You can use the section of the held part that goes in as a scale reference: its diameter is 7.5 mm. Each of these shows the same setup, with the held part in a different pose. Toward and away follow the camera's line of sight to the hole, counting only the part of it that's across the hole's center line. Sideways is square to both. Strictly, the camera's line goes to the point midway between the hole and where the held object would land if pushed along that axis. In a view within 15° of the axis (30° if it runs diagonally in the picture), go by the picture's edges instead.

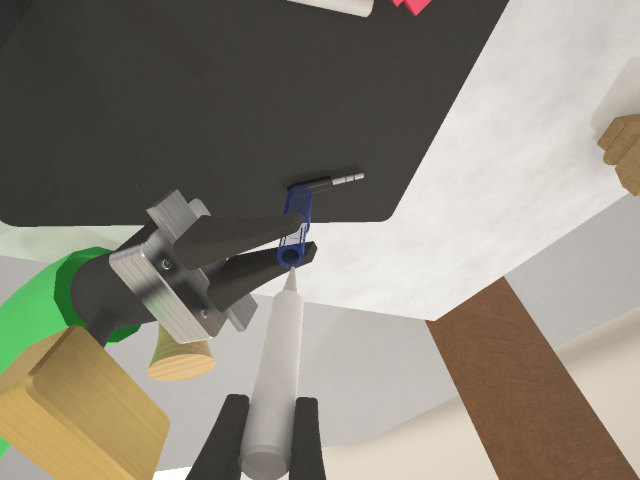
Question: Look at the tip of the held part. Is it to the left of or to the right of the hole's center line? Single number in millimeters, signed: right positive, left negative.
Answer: 2
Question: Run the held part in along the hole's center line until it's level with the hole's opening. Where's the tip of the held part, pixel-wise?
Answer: (293, 263)

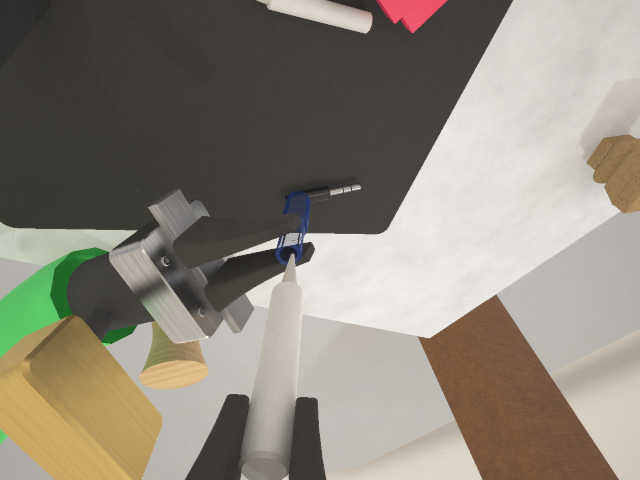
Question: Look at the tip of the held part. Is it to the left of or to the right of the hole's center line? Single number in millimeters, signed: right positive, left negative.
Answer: 2
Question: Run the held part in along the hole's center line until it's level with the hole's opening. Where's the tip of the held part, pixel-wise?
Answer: (293, 248)

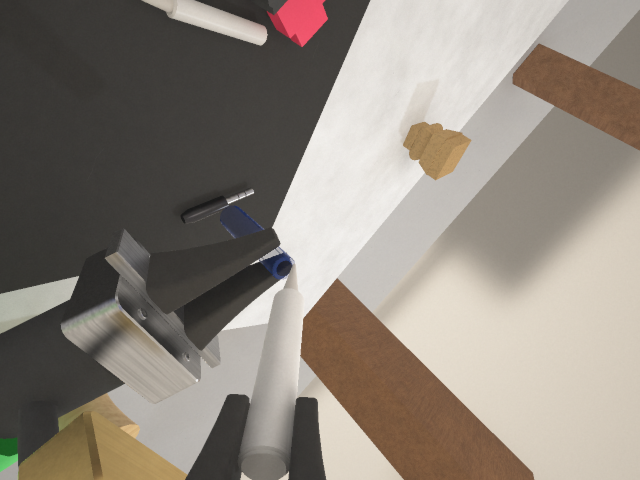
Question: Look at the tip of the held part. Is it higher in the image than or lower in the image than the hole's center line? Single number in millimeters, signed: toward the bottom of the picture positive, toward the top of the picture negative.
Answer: -4
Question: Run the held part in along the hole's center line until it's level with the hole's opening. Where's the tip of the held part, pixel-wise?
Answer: (284, 256)

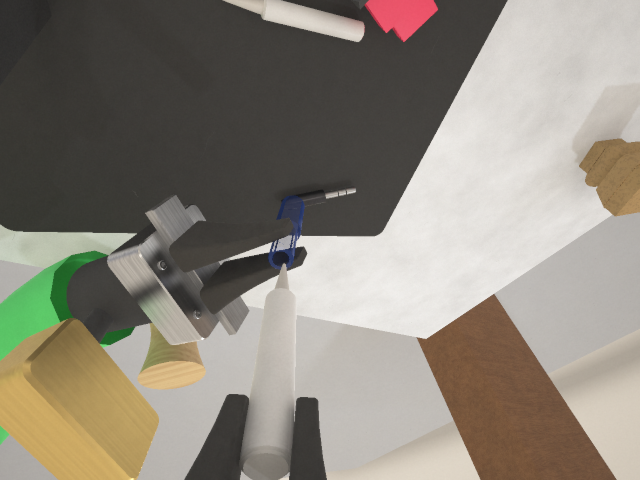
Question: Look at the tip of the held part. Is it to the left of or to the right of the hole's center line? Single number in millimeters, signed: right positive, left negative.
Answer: 2
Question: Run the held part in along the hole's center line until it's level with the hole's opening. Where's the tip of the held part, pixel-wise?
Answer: (286, 254)

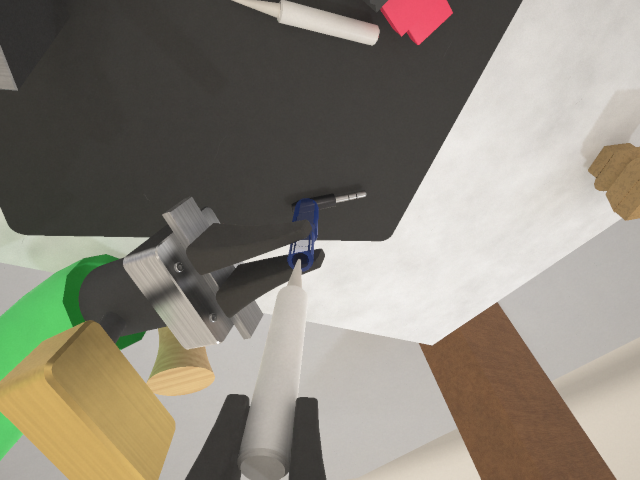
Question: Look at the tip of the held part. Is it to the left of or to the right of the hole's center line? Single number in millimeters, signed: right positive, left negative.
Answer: -1
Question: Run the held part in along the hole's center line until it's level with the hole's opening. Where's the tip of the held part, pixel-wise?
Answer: (300, 252)

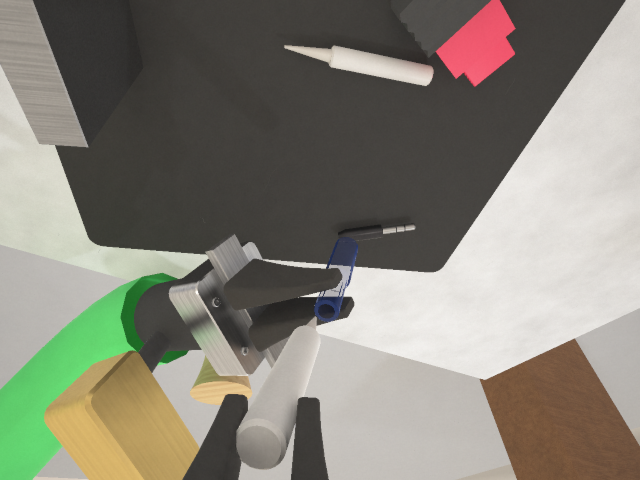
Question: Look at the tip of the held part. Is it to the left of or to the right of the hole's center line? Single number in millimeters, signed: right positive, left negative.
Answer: -4
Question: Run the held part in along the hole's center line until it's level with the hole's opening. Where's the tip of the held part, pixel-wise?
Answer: (317, 310)

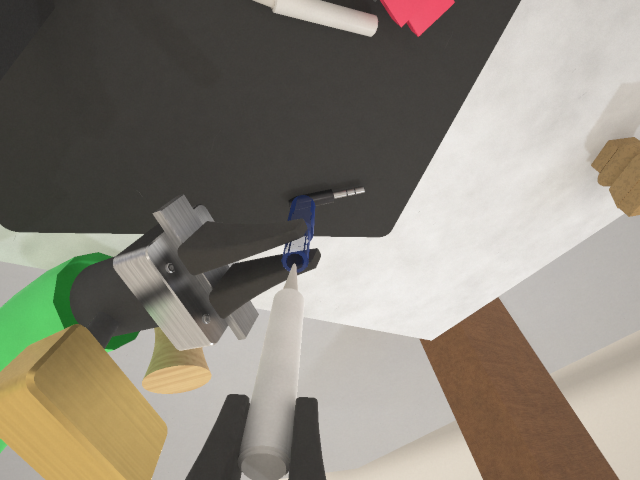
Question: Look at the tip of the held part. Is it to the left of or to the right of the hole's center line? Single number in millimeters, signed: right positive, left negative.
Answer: 0
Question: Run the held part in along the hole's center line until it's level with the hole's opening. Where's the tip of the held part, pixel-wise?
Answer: (294, 261)

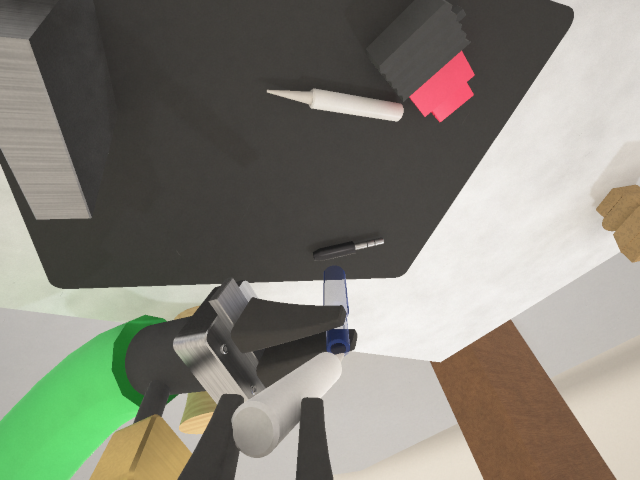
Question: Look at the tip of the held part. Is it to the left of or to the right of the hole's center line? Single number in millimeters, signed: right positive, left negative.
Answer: 2
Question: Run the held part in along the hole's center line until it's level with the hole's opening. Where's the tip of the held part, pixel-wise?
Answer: (341, 330)
